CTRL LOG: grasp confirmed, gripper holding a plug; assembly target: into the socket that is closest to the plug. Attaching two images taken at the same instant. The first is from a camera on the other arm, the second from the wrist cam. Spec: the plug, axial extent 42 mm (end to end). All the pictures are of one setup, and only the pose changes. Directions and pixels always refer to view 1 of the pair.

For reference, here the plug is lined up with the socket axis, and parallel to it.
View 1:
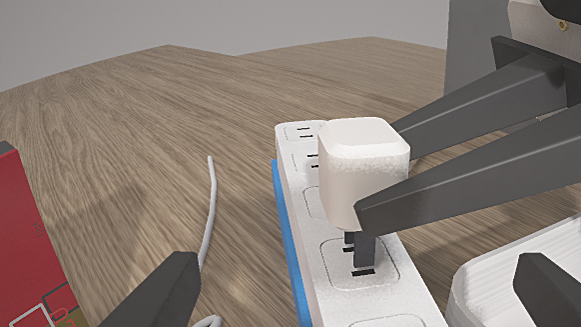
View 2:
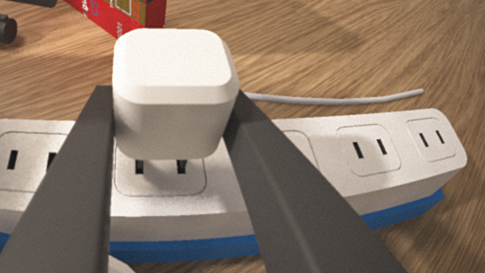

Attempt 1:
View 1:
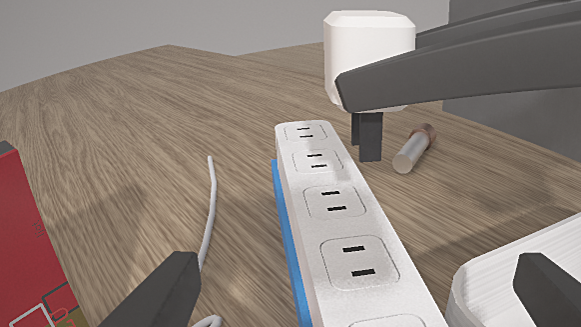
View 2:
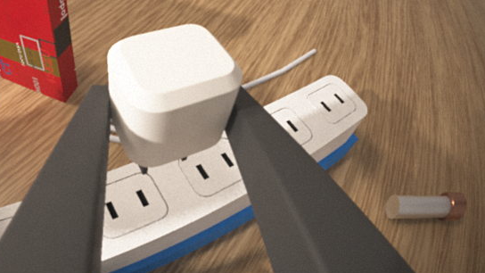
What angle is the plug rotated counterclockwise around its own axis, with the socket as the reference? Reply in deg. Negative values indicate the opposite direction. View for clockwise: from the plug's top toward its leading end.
-4
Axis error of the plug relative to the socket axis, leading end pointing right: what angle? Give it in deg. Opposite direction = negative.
0
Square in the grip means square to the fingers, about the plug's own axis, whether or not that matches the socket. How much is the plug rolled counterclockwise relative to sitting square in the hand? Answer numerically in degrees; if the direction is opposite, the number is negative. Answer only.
21
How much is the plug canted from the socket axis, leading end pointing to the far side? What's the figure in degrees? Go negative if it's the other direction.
0
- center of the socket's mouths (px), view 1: (358, 260)
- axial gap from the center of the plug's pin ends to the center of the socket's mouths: 33 mm
